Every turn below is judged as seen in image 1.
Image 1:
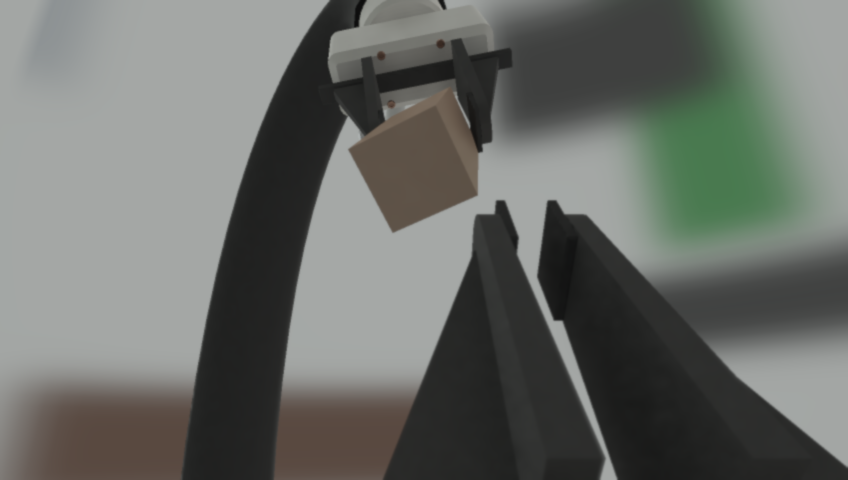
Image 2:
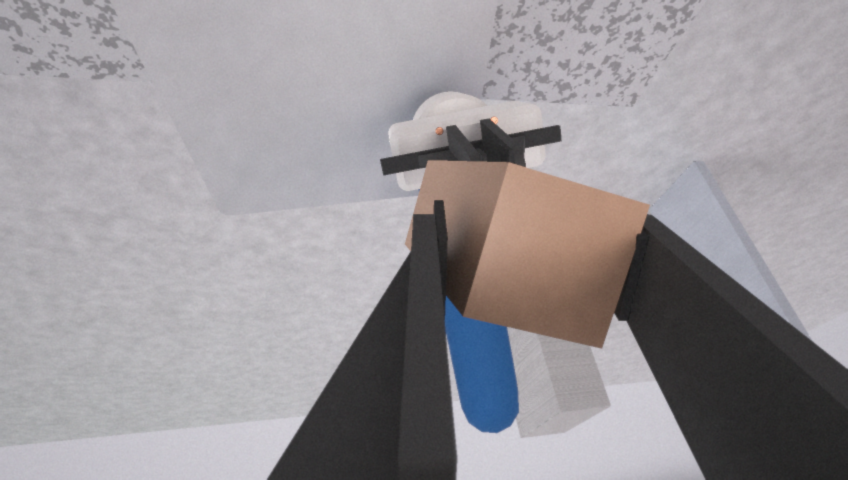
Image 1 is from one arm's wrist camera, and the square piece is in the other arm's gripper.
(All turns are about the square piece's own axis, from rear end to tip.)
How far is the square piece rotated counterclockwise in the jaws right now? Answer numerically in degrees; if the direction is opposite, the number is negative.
16
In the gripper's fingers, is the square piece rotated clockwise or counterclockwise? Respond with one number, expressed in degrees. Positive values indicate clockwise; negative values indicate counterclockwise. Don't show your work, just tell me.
-16
